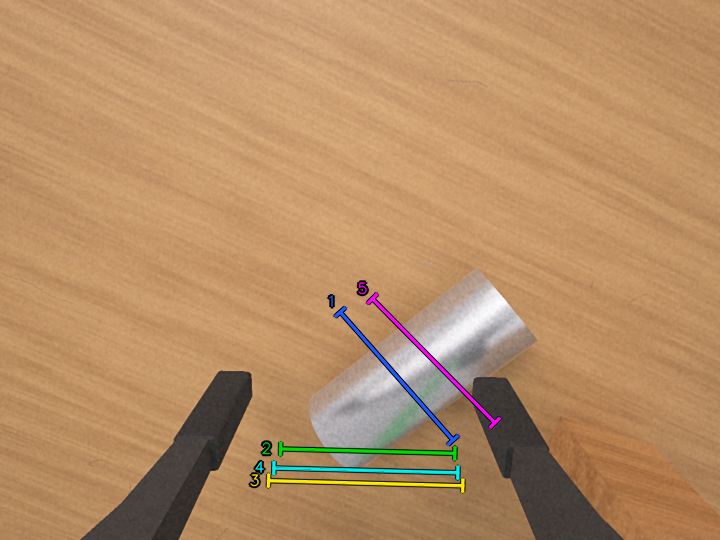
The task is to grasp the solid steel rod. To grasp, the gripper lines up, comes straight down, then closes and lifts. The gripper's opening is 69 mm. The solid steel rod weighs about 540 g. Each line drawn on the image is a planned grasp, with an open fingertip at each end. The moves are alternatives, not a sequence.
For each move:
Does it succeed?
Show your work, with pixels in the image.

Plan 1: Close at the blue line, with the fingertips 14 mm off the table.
Open fingertips: (340, 312) and (453, 440)
Way in: clear.
The fingers overlap it by 19 mm from their tips.
Width at the pads: 32 mm
Once gripped, the pads press on it head-on.
Weight: about 540 g
Center of mass: (418, 369), 9 mm horizontally from the middle of where it's gripped
The pads can hold that.
Answer: Yes.

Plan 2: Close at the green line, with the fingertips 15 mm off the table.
Open fingertips: (280, 448) and (454, 453)
Way in: clear.
The fingers overlap it by 15 mm from their tips.
They meet a corner or a slope.
That's too steep for friction to hold.
Answer: No.

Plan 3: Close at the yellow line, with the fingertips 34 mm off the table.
Open fingertips: (268, 480) and (462, 485)
Way in: clear.
Between the pads: nothing. They close 3 mm short of it.
Answer: No.

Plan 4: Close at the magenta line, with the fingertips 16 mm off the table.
Open fingertips: (372, 298) and (494, 422)
Way in: clear.
The fingers overlap it by 17 mm from their tips.
Width at the pads: 33 mm
Once gripped, the pads press on it head-on.
Weight: about 540 g
Center of mass: (418, 369), 6 mm horizontally from the middle of where it's gripped
The pads can hold that.
Answer: Yes.
